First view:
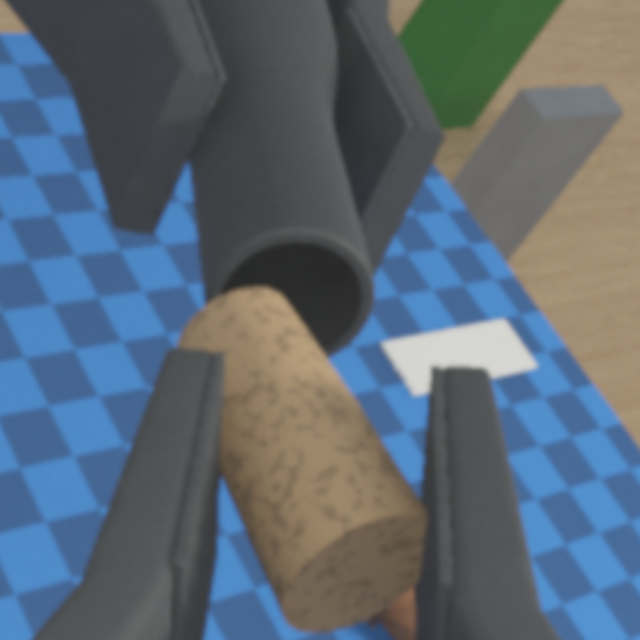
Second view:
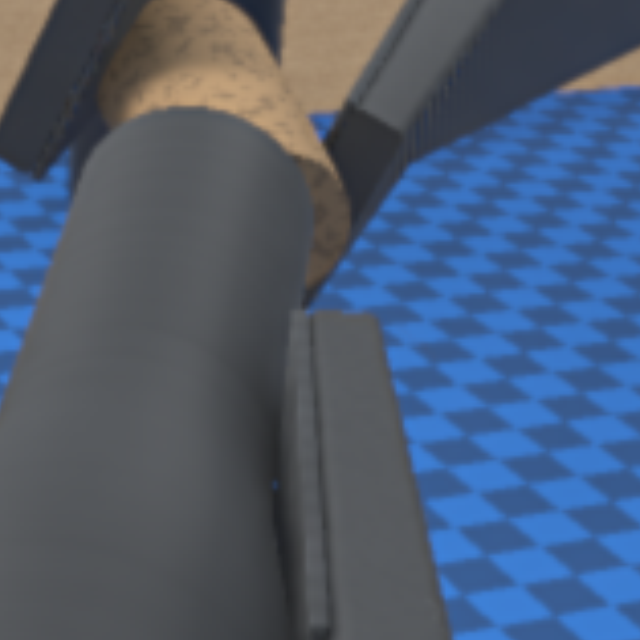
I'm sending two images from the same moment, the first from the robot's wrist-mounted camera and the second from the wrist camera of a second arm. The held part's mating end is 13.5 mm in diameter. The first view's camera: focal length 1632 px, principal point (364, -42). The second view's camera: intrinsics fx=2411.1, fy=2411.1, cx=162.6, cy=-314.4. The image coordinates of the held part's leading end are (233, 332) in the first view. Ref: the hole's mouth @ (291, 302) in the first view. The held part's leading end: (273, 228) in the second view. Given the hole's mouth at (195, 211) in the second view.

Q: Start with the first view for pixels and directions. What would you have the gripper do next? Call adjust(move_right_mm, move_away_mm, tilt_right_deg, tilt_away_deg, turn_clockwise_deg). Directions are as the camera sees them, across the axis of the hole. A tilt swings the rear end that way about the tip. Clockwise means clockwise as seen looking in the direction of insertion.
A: adjust(5.8, 0.5, -16, -15, 0)
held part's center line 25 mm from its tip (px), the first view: (349, 550)
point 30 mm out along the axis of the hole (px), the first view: (334, 530)
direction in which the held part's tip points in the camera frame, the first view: [-0.44, -0.56, 0.71]
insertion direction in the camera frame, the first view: [-0.15, -0.41, 0.90]
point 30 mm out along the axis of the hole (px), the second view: (242, 28)
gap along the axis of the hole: 4 mm
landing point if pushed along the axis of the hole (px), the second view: (268, 254)
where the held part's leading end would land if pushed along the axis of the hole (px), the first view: (230, 309)

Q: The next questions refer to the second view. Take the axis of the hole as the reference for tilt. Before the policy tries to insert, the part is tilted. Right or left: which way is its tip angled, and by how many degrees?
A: Right, 20.5 degrees

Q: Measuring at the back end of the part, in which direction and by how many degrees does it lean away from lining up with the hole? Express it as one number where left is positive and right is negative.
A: +20.5°
